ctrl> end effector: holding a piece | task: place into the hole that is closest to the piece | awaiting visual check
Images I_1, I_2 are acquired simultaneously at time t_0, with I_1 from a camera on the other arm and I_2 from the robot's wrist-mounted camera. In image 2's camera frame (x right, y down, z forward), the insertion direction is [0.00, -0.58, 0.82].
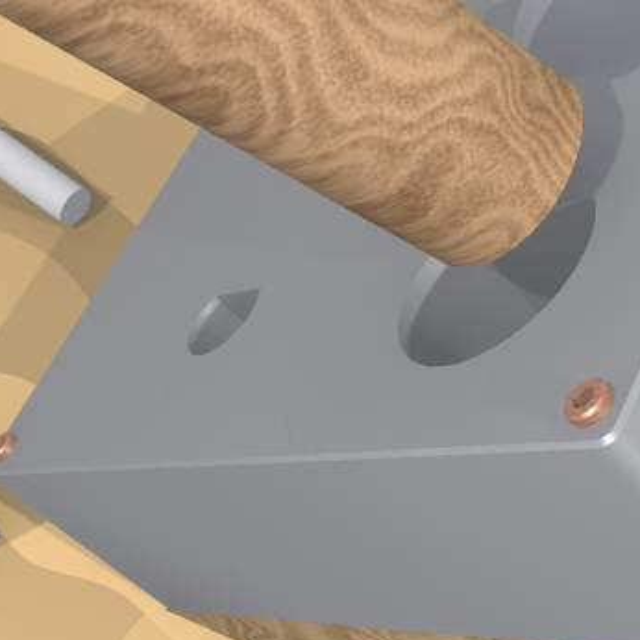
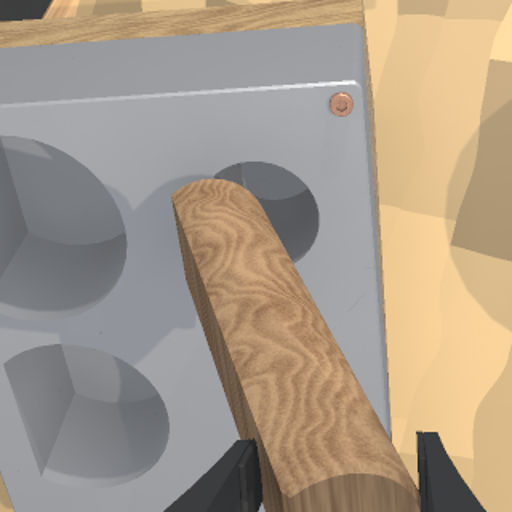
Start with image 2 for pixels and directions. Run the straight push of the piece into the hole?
Not yet. Swing the piece's tail end 16 deg left and 7 deg farther from the camera, pivoting on its tip. Move the piece 11.7 mm right and 3.5 mm closer to the camera. Then guide it straight in.
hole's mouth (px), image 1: [493, 268]
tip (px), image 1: [501, 166]
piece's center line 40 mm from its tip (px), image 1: [279, 24]
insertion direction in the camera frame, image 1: [0.63, 0.56, 0.54]
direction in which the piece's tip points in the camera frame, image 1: [0.71, 0.29, 0.64]
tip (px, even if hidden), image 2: [210, 231]
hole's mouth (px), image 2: [258, 218]
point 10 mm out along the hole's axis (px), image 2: [254, 235]
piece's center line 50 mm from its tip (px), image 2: [247, 318]
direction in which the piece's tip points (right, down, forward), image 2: [-0.30, -0.51, 0.81]
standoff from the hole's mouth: 7.0 mm
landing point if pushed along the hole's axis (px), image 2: [213, 219]
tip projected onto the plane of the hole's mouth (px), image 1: [531, 200]
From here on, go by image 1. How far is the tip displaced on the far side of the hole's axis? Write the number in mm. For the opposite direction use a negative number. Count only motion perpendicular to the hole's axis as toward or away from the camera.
6.9
